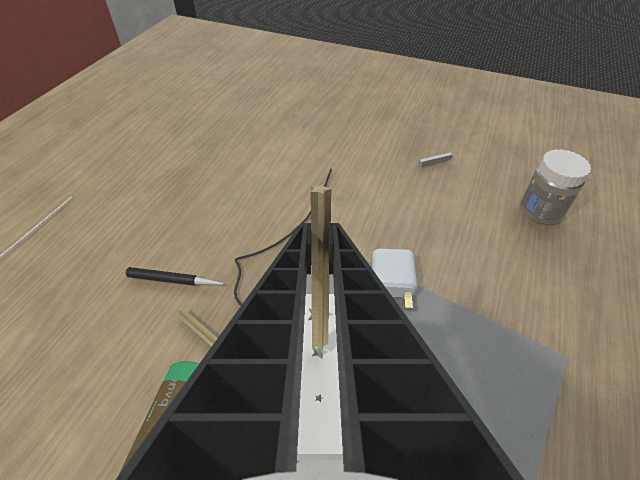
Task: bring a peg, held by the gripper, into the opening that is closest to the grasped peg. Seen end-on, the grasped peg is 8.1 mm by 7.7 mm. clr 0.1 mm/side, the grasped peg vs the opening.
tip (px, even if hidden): [319, 344]
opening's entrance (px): [319, 352]
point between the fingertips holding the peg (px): [320, 237]
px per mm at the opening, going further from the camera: 1.6
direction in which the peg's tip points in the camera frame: [0.00, 0.84, 0.54]
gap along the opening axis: 5.2 mm
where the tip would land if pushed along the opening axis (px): [319, 351]
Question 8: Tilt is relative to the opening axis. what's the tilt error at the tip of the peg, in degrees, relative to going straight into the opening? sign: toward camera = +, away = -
+3°
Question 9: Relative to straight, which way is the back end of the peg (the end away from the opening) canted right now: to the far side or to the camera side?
Far side
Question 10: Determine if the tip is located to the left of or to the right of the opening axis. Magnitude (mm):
0.0 mm
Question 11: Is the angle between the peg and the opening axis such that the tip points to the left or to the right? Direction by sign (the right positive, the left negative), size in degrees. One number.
0
